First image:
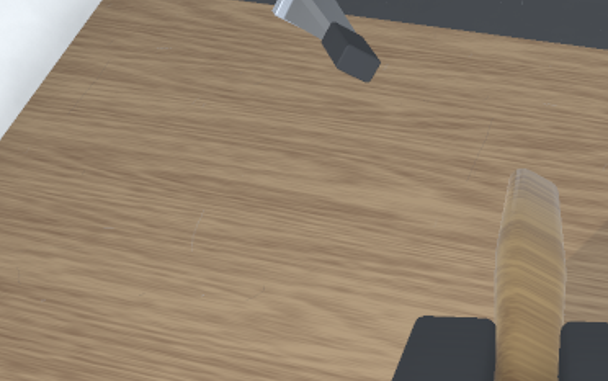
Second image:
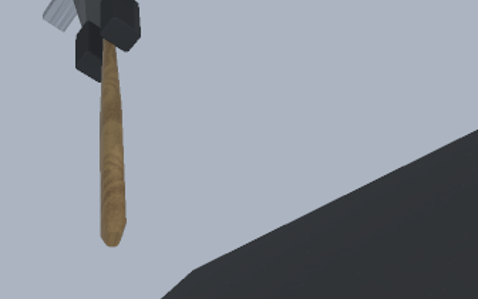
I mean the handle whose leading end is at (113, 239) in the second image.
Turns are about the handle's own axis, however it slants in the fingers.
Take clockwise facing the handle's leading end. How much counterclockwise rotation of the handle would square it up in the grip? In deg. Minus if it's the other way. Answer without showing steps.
-27
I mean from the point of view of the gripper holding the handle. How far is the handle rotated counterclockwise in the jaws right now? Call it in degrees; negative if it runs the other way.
-27
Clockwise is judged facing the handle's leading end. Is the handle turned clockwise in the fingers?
no
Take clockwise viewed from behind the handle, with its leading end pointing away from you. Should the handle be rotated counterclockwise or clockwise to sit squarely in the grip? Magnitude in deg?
counterclockwise, 27°
